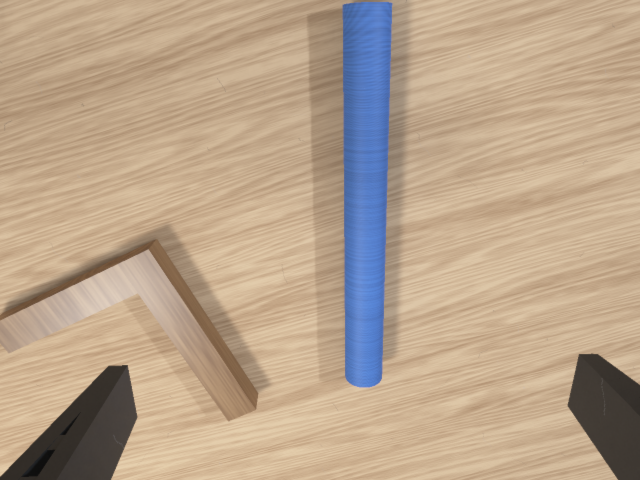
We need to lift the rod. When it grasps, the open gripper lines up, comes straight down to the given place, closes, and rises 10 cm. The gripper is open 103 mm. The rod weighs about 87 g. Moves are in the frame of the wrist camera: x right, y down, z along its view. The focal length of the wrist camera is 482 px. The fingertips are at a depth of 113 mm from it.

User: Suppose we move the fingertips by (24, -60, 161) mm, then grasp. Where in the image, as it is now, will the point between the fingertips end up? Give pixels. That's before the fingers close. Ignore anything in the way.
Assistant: (377, 193)

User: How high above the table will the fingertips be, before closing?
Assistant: 6 mm

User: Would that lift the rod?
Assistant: Yes

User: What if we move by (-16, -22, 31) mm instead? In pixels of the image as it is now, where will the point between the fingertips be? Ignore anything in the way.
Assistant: (292, 279)

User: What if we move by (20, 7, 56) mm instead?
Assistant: (401, 356)

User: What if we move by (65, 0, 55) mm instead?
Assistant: (529, 338)
